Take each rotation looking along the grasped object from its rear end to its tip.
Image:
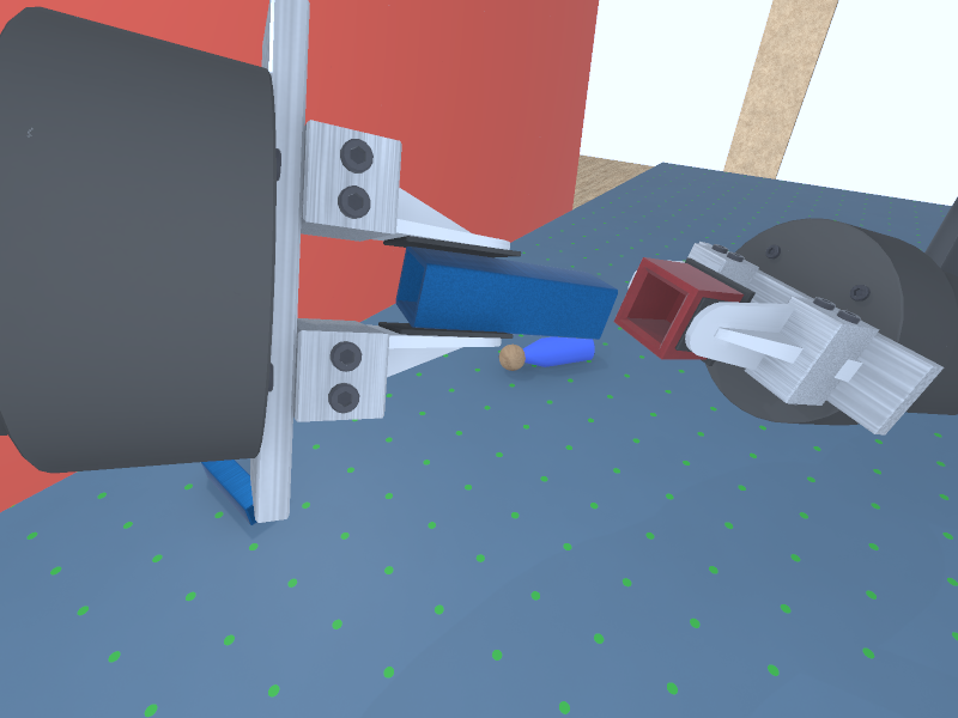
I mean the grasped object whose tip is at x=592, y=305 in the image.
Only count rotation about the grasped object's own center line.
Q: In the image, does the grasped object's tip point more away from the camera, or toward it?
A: away
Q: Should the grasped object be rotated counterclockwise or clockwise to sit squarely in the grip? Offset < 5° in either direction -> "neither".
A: counterclockwise
